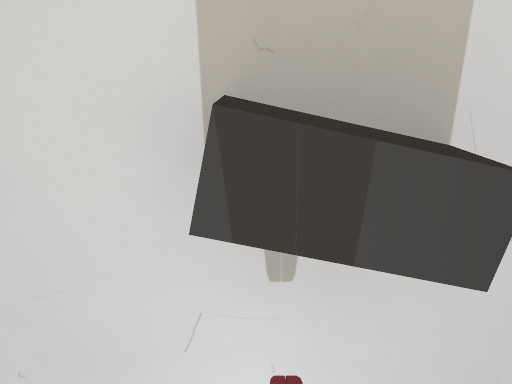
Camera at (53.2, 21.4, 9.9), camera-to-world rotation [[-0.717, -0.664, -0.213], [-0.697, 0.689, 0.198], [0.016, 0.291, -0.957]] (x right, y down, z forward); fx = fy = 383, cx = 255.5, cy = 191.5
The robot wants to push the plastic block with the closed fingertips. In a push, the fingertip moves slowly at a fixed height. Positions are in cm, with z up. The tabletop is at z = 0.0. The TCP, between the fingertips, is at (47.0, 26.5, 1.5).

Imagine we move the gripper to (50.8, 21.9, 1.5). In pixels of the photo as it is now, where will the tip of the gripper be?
(312, 169)

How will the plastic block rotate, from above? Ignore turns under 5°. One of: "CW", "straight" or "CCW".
CW

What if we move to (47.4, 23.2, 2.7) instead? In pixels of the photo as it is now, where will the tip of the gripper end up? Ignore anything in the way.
(384, 323)
